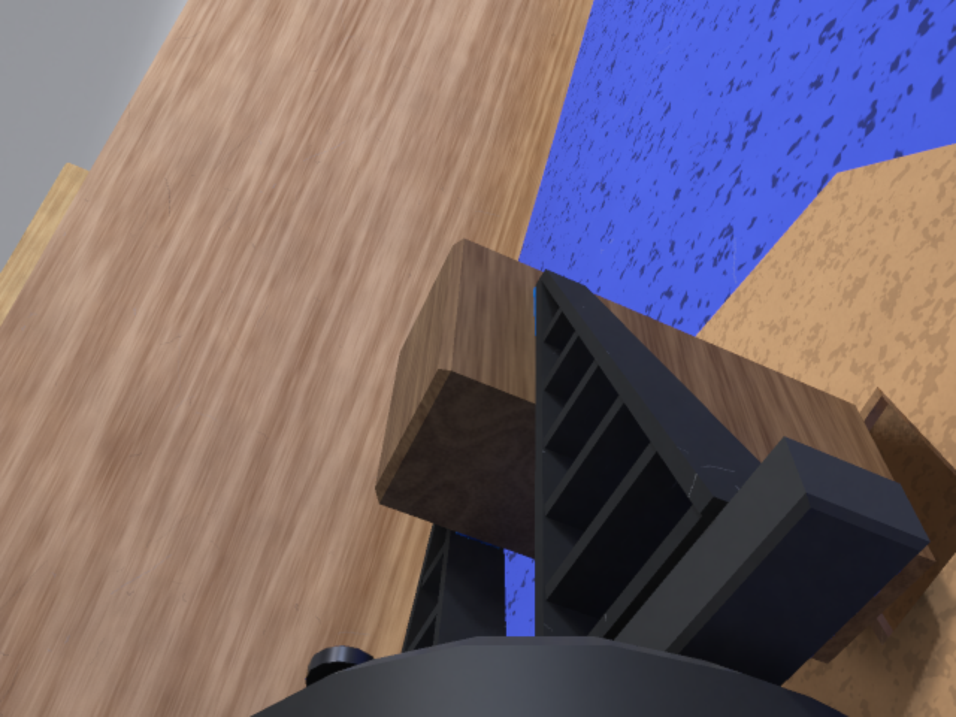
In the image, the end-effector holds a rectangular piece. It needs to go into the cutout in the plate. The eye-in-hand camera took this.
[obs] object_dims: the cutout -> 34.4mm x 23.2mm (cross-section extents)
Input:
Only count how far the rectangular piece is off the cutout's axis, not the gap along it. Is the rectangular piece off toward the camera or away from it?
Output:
toward
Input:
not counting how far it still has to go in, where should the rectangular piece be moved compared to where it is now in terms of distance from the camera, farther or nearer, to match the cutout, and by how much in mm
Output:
farther, 1.5 mm
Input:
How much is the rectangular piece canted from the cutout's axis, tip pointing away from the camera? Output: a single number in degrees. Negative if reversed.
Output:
1
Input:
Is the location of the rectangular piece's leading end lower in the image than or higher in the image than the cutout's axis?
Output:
Lower
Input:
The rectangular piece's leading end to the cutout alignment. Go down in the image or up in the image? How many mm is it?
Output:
Up, 5.2 mm
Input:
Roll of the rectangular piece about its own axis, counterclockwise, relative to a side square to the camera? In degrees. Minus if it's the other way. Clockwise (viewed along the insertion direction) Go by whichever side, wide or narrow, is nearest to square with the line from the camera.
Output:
-33
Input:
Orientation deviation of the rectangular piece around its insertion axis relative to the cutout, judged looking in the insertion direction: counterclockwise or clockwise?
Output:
clockwise
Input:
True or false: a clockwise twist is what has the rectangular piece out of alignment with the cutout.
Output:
True
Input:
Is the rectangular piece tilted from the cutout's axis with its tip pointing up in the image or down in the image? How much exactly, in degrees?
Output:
0°
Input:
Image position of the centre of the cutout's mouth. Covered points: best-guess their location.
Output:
[879, 505]
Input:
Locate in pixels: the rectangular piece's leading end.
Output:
[848, 529]
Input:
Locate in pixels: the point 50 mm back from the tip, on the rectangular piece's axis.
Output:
[554, 413]
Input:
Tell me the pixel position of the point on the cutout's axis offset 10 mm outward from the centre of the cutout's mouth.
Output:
[824, 482]
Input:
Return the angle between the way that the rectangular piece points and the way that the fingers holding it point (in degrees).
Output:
90°
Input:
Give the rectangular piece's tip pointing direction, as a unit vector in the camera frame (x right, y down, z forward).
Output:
[0.91, 0.36, 0.20]
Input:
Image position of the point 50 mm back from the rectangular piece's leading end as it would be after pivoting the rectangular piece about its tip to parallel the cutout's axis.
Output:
[552, 411]
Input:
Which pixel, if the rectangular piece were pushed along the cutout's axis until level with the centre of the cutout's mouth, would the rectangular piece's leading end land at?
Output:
[872, 538]
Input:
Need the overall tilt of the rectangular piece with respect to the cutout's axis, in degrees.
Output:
1°
